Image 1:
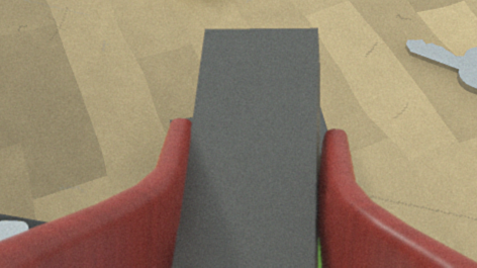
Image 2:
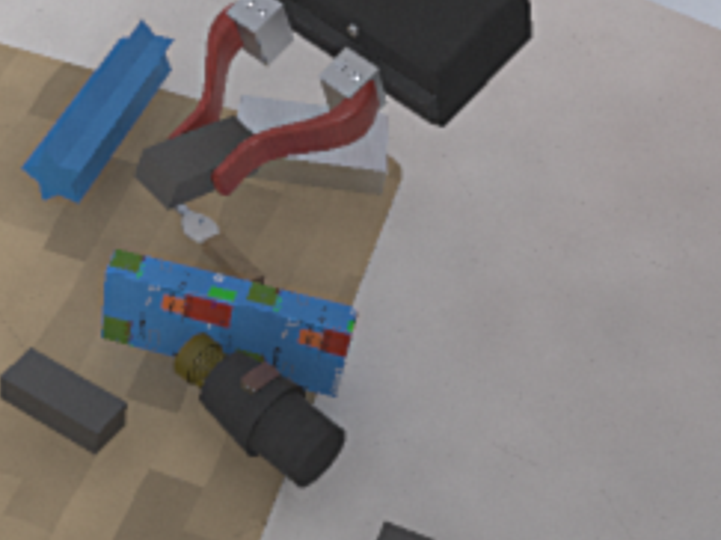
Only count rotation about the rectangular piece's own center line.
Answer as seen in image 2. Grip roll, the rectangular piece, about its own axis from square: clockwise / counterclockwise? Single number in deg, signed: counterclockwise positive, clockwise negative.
-7.5
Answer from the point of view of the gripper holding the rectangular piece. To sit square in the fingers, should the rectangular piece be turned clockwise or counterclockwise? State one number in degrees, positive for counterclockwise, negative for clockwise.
-7.5
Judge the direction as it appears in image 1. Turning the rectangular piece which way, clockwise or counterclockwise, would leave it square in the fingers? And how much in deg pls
clockwise, 7.5°
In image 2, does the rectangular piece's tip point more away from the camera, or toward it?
toward
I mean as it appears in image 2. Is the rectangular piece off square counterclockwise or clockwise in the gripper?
clockwise
